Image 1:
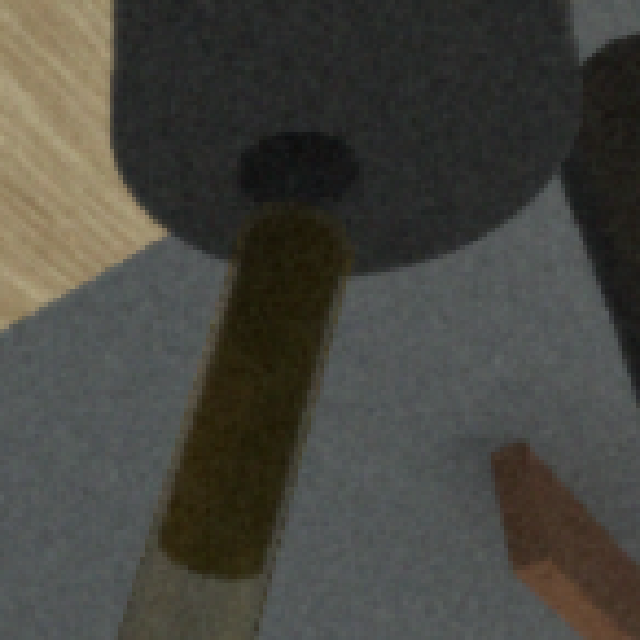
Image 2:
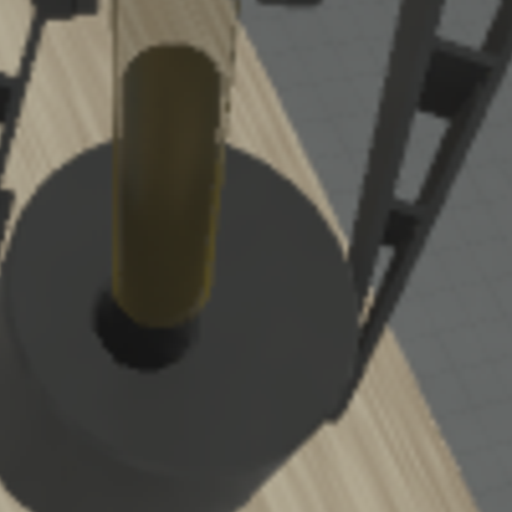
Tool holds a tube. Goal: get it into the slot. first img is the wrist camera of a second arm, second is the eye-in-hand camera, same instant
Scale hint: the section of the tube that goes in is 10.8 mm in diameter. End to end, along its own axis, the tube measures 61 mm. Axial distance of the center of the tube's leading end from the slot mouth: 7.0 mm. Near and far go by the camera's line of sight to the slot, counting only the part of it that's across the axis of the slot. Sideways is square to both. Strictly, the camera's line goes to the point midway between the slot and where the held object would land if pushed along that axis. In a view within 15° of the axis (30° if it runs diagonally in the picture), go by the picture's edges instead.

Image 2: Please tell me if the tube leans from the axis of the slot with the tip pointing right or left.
Right

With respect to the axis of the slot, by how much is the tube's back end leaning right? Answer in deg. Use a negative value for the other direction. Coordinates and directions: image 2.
-15
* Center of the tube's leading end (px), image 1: [298, 236]
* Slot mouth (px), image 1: [297, 177]
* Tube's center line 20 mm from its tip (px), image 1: [248, 417]
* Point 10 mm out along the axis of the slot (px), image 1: [300, 265]
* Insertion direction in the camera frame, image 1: [-0.01, -0.92, 0.39]
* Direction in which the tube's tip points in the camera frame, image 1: [0.25, -0.88, 0.40]
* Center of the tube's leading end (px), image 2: [161, 288]
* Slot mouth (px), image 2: [145, 320]
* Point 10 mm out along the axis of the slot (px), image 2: [168, 280]
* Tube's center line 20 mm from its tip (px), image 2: [167, 177]
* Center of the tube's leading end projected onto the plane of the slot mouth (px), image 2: [145, 316]
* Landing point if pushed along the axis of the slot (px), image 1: [296, 174]

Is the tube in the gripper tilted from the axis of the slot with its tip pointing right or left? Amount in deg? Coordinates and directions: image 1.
14° right
